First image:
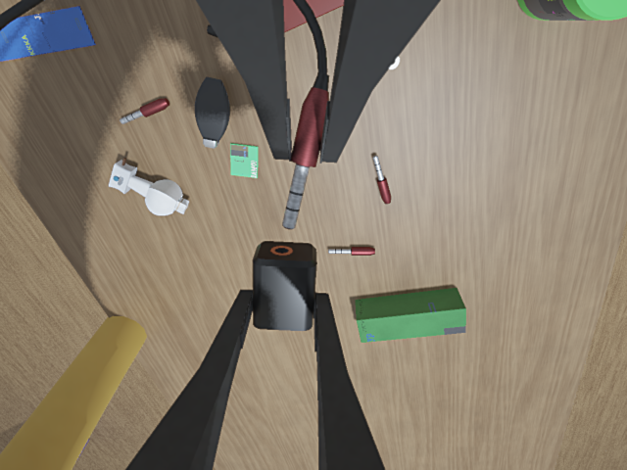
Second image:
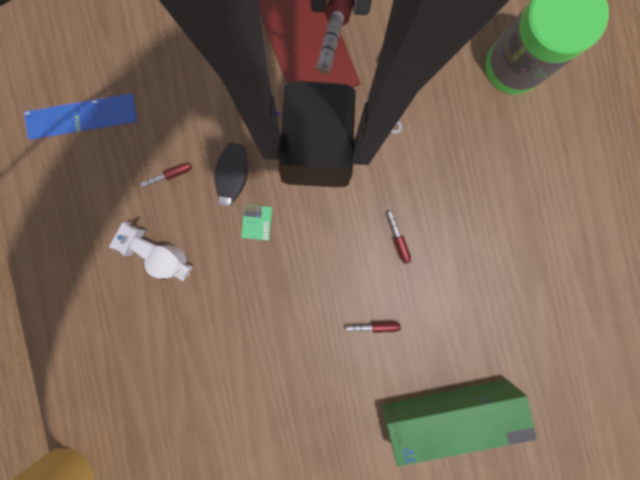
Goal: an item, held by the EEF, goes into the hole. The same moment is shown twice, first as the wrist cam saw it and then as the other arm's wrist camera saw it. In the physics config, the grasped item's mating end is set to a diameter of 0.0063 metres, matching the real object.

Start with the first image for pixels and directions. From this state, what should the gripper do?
Swing the item's tail end 10.5° left and 3.8° closer to the camera, pivoting on its tip. Shift the item 2.7 mm left. Then push it straight in.
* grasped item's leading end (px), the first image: (288, 227)
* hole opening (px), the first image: (281, 250)
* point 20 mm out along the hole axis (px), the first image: (282, 210)
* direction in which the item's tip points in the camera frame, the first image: [-0.24, 0.92, 0.30]
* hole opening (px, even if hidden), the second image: (315, 95)
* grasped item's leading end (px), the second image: (322, 70)
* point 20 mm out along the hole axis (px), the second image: (317, 53)
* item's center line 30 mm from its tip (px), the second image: (337, 15)
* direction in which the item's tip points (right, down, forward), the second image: [-0.23, 0.95, -0.23]
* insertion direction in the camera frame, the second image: [-0.05, 0.99, -0.15]
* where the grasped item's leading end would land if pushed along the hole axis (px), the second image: (321, 95)
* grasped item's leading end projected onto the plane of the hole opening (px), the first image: (287, 250)
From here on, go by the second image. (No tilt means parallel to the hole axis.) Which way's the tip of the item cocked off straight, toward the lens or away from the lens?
Toward
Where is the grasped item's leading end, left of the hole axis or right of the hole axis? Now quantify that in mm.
right, 2.7 mm
